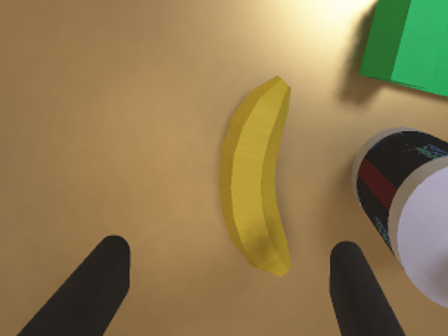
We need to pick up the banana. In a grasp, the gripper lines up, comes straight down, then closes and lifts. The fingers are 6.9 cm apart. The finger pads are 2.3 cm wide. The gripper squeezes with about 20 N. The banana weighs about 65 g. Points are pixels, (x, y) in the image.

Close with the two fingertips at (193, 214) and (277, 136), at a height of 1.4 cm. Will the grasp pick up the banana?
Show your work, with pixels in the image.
Way in: a finger hits the banana at (271, 131).
Answer: No
